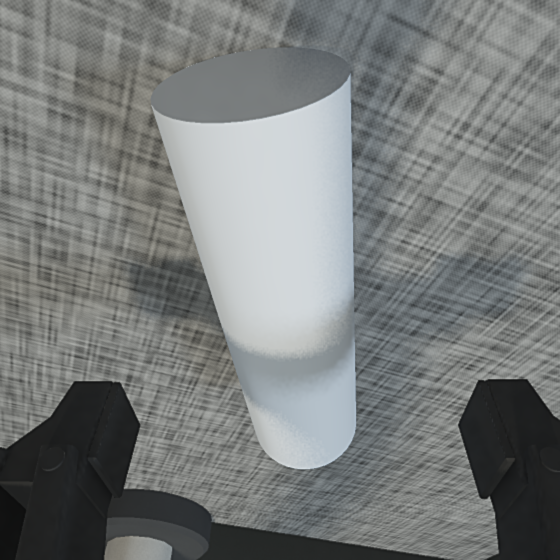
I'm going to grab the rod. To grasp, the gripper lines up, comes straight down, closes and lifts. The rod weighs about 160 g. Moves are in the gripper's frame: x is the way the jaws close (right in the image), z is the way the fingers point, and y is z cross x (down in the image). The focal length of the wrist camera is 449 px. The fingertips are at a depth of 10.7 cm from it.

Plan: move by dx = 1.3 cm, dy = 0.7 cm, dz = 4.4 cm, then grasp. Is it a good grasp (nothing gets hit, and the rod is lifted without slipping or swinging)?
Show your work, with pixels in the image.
Open fingertips: [211, 295] and [461, 292]
Their height above the table: 1.4 cm
Way in: clear.
The fingers overlap it by 2.8 cm from their tips.
Width at the pads: 4.1 cm
Once gripped, the pads press on it head-on.
Weight: about 160 g
Center of mass: [286, 305], 0.3 cm horizontally from the middle of where it's gripped
The pads can hold that.
Answer: Yes.
